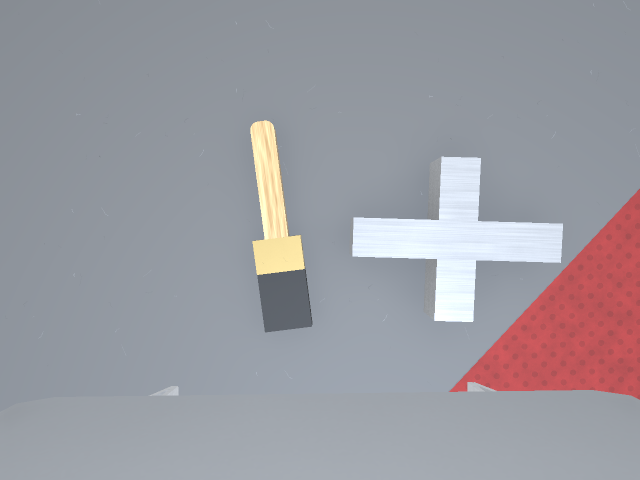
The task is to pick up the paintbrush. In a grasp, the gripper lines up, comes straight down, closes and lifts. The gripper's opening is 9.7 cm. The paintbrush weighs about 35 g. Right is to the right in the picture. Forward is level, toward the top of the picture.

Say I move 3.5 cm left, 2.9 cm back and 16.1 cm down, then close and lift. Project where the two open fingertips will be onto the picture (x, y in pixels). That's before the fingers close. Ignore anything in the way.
[214, 334] and [338, 332]

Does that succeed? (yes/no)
no
